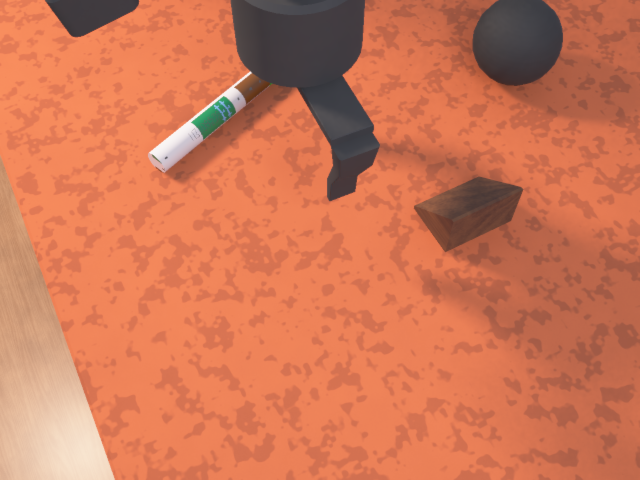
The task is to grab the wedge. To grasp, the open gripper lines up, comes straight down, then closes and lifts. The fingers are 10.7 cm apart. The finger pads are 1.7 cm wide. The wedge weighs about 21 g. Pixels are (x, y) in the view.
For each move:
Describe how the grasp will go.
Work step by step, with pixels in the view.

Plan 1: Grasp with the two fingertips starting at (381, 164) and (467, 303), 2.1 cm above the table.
Way in: clear.
Between the pads: nothing. They close 0.4 cm to the side of it.
Answer: The fingers miss it, and close on air.
